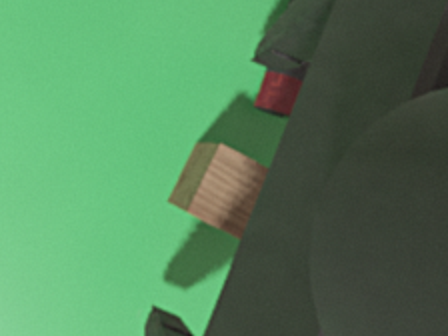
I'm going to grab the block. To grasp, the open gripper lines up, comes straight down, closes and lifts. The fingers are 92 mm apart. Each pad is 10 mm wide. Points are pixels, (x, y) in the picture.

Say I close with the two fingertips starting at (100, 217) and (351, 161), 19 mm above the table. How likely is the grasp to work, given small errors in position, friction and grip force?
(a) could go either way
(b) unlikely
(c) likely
c
